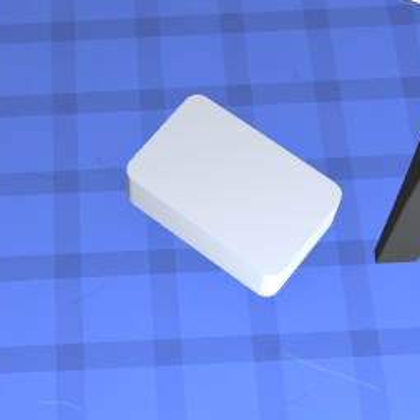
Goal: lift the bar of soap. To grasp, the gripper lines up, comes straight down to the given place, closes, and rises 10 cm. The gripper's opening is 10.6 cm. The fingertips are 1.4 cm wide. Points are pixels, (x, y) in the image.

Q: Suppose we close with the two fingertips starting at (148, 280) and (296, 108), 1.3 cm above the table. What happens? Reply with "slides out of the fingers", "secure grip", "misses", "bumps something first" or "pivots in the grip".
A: secure grip
